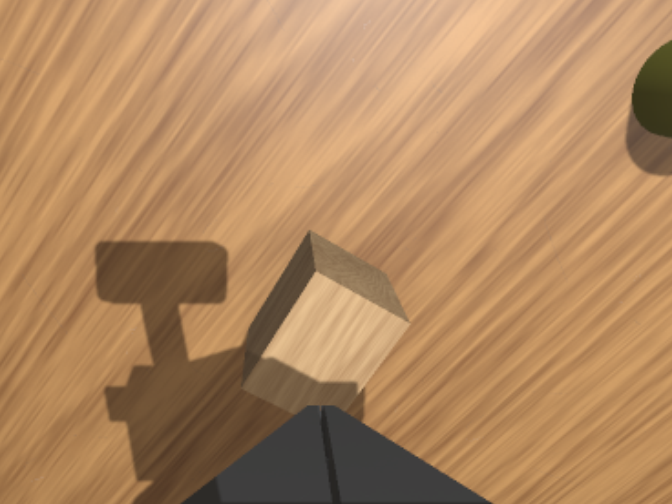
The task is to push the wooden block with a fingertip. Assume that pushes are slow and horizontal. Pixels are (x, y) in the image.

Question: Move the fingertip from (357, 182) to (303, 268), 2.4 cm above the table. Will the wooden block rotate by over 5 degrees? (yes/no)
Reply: yes
